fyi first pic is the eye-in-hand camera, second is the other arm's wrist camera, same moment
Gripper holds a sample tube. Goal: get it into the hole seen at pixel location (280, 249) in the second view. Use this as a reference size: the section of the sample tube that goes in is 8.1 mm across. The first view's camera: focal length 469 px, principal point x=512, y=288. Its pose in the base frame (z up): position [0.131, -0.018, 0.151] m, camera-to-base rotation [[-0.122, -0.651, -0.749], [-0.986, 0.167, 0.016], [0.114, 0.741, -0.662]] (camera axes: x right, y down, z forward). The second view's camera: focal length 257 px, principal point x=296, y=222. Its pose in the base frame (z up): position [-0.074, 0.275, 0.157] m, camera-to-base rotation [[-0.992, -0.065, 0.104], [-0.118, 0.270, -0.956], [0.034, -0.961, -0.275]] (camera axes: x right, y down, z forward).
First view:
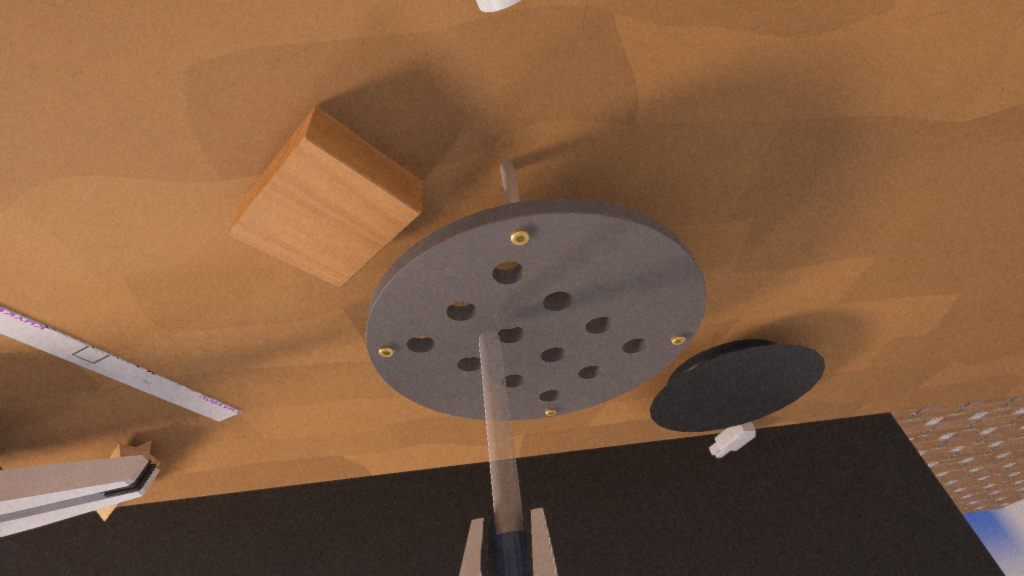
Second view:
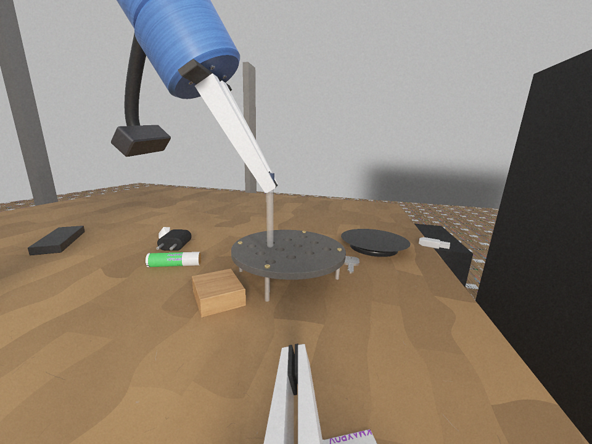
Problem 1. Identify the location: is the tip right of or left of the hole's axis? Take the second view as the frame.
left
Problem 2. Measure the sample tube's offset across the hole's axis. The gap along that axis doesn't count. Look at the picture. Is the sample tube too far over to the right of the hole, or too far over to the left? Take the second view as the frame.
left
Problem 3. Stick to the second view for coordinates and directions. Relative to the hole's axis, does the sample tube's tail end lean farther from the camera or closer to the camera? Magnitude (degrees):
1 degree farther
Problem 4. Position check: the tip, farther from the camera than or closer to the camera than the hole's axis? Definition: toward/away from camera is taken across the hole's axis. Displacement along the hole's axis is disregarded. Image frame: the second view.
closer
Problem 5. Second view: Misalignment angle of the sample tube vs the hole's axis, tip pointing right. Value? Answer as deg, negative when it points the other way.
1
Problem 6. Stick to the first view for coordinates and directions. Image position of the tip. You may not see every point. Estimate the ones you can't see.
x=488, y=332
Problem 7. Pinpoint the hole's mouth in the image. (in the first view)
x=511, y=334
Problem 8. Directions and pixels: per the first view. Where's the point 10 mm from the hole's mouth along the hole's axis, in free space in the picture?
x=513, y=355
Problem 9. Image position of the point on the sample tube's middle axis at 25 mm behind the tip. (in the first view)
x=494, y=389
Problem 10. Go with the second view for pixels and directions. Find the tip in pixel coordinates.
x=270, y=247
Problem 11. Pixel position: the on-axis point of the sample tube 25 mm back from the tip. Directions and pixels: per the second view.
x=270, y=227
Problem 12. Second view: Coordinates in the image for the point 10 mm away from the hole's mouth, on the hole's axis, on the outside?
x=280, y=241
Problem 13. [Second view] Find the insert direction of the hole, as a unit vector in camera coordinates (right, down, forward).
[-0.03, 0.96, 0.28]
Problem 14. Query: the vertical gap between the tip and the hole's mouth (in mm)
5
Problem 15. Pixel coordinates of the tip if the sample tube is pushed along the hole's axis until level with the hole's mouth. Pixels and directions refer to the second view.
x=270, y=251
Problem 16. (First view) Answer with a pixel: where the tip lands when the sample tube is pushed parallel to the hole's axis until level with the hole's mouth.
x=487, y=322
